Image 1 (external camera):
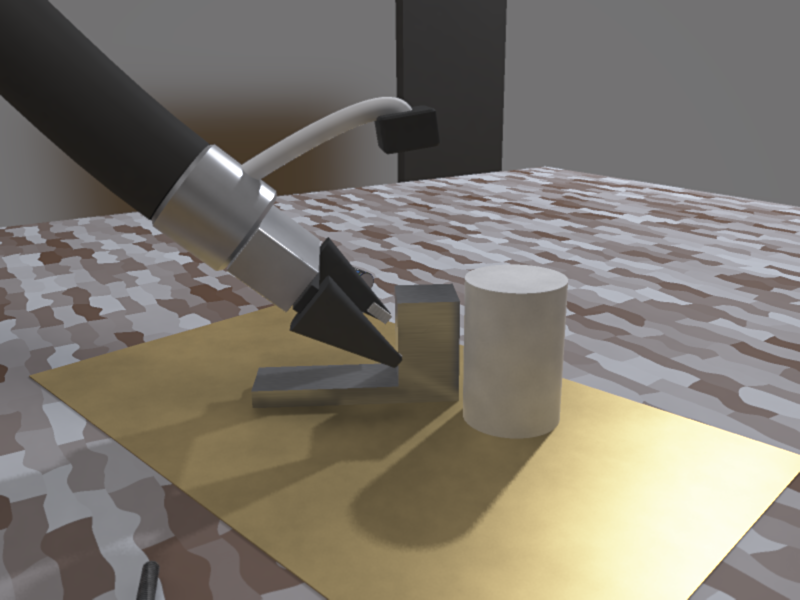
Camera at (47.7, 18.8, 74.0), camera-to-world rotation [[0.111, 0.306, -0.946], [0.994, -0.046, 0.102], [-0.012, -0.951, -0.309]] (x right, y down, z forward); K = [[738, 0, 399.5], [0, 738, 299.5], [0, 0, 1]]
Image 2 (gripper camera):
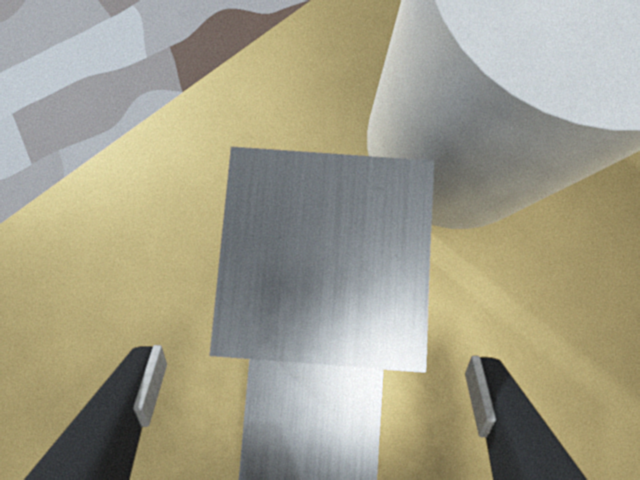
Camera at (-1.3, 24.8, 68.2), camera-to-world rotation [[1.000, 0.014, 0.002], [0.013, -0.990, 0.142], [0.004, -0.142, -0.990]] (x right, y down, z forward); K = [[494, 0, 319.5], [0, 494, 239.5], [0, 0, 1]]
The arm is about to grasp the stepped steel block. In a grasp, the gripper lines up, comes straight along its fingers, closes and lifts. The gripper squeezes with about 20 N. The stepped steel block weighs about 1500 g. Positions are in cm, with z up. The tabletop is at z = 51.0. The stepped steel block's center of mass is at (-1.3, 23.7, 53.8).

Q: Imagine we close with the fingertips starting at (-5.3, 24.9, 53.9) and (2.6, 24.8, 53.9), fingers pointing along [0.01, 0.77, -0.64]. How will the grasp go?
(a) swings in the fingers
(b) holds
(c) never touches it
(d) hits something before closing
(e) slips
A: b
